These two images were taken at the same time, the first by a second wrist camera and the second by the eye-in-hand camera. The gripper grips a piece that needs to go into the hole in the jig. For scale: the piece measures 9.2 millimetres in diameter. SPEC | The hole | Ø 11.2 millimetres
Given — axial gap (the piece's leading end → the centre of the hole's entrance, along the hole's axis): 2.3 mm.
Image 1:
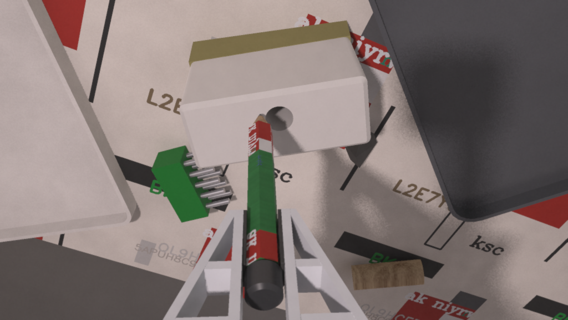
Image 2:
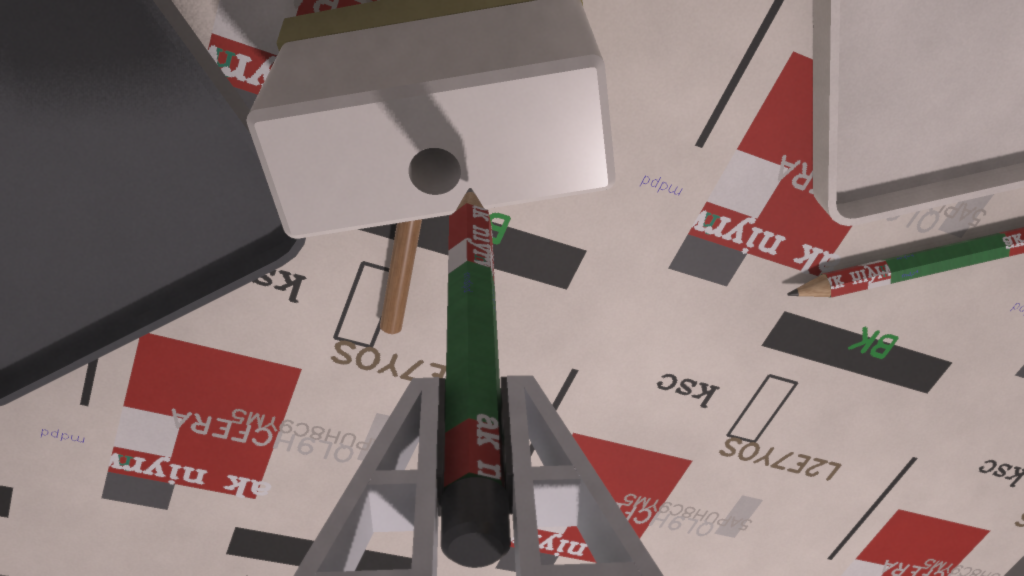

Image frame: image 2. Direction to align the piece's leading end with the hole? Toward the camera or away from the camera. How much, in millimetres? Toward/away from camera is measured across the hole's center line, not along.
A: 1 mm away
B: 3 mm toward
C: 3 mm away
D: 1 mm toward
B
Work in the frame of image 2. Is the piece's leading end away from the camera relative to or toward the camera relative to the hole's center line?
away
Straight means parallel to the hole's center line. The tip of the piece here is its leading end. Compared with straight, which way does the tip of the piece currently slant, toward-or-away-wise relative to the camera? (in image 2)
Toward the camera
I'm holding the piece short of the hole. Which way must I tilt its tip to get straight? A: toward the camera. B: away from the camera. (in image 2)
B
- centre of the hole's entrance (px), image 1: (279, 118)
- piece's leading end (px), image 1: (260, 114)
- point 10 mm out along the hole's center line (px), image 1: (280, 131)
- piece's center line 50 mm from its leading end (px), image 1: (261, 190)
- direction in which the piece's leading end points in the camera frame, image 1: [-0.05, -0.54, 0.84]
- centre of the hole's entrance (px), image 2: (434, 171)
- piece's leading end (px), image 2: (470, 189)
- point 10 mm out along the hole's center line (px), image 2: (433, 193)
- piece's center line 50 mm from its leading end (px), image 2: (472, 338)
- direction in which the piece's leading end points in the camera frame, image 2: [-0.05, -0.59, 0.81]
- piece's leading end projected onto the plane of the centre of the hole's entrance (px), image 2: (470, 184)
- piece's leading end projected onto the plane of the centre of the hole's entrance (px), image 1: (260, 111)
